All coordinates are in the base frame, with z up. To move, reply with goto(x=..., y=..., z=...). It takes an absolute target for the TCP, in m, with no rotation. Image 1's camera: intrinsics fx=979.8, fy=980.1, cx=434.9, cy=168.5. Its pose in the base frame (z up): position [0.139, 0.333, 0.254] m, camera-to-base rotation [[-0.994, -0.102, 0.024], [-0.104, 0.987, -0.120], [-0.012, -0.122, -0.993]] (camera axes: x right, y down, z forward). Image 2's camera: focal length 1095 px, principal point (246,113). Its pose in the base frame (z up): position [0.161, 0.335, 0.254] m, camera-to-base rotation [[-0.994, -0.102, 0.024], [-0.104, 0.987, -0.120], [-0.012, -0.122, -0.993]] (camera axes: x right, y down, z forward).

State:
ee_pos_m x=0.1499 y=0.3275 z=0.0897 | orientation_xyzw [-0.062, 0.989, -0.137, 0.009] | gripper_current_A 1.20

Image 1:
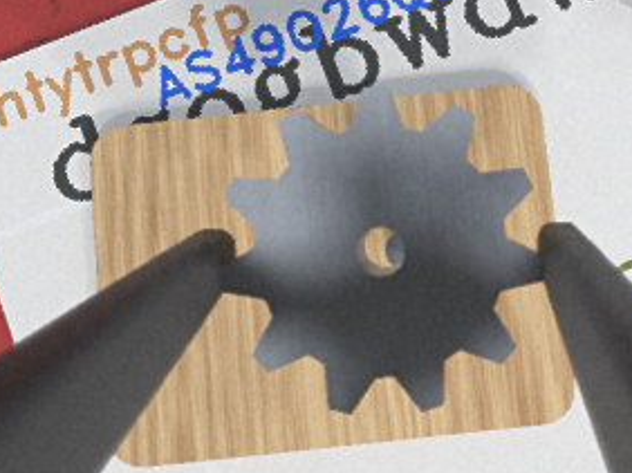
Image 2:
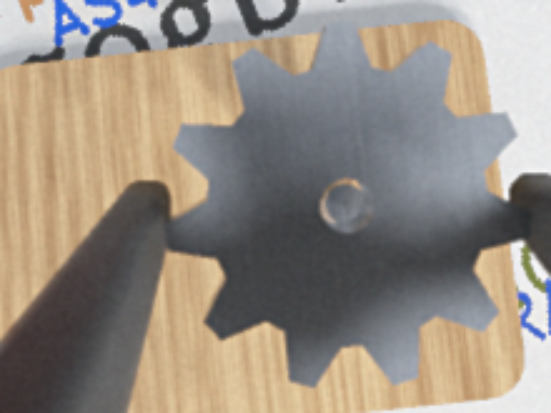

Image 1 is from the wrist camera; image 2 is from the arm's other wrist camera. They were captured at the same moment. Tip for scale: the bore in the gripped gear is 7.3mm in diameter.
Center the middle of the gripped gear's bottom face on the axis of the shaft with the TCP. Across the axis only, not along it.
goto(x=0.1477, y=0.3275, z=0.0897)

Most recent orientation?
[-0.062, 0.989, -0.137, 0.009]
